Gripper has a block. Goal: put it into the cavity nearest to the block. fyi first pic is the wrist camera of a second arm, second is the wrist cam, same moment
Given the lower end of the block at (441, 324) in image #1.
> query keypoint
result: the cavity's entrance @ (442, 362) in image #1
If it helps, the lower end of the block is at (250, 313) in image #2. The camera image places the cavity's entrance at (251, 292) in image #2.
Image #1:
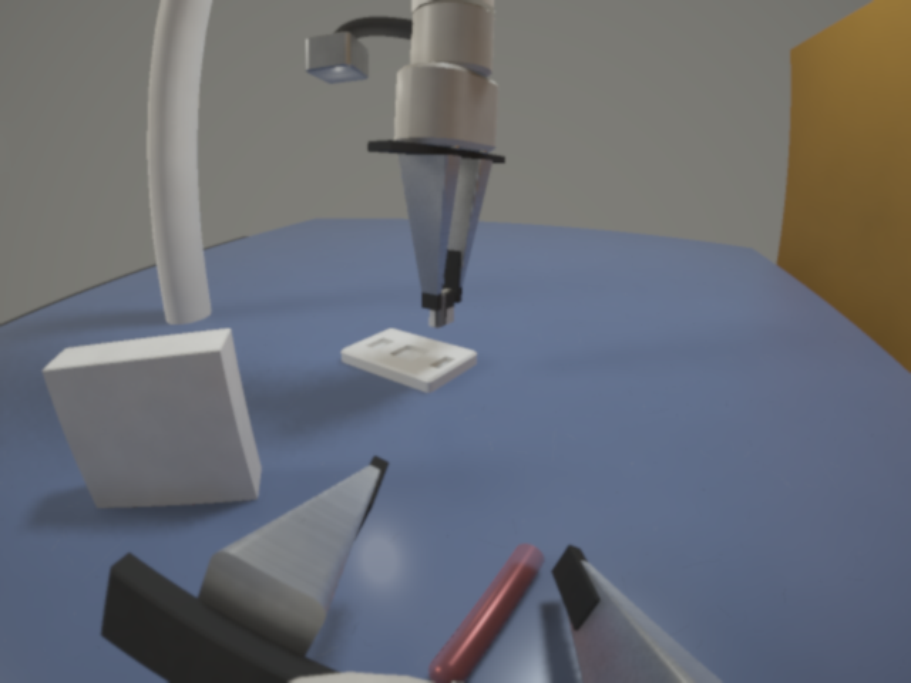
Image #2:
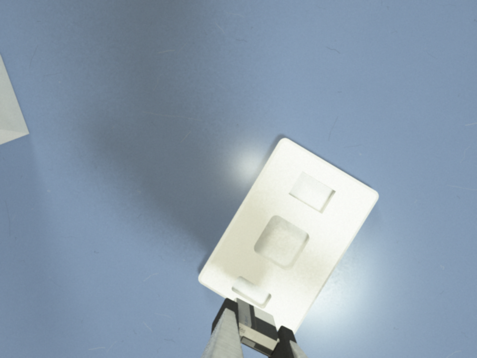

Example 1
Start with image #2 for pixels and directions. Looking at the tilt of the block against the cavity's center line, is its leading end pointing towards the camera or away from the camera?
Towards
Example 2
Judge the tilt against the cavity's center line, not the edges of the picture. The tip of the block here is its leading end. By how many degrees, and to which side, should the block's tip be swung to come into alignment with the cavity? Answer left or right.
3 degrees, right
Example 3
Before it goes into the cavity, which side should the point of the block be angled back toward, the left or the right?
It should be angled back toward the right.
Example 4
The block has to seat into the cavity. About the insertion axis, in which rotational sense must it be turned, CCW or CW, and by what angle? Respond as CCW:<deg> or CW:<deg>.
CW:3
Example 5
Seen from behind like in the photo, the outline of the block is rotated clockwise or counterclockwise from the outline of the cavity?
counterclockwise
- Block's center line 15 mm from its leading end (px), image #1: (442, 303)
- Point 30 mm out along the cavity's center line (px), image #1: (441, 322)
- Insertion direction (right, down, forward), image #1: [0.00, 0.93, 0.38]
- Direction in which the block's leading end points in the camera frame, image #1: [-0.04, 0.94, 0.33]
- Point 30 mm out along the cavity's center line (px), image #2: (251, 315)
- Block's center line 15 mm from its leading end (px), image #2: (252, 329)
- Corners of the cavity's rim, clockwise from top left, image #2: (239, 274), (272, 295), (263, 310), (230, 289)
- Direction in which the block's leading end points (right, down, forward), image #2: [-0.01, -0.06, 1.00]
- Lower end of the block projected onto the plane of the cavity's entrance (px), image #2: (250, 292)
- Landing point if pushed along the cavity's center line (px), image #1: (442, 362)
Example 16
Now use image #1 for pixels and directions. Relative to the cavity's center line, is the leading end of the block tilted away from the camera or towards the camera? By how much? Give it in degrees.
3° towards
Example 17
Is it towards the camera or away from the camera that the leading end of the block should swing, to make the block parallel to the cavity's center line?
Away
